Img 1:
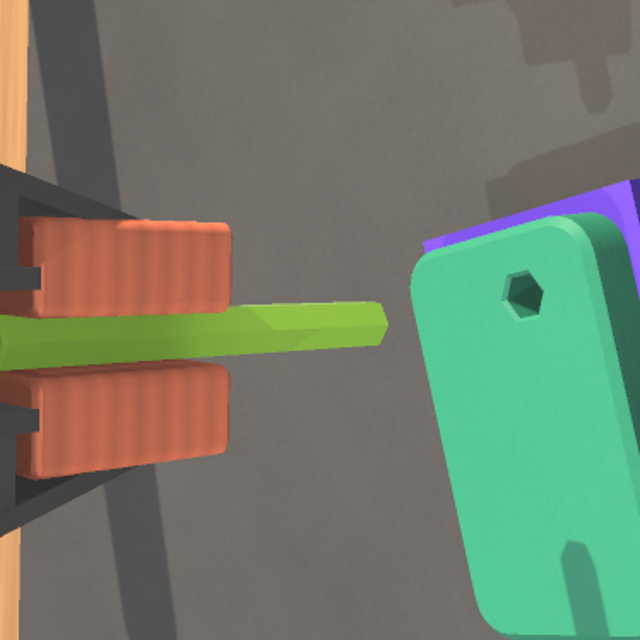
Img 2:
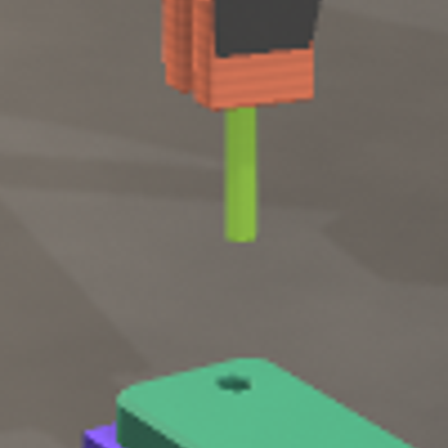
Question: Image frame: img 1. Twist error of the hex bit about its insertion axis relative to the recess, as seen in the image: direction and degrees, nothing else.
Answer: clockwise 13°
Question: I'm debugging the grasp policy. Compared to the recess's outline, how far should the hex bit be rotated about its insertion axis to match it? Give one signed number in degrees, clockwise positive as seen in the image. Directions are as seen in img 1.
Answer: -13°
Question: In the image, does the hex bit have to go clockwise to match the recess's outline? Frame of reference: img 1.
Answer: No.
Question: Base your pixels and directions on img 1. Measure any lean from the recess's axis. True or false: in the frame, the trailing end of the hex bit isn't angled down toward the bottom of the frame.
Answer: True
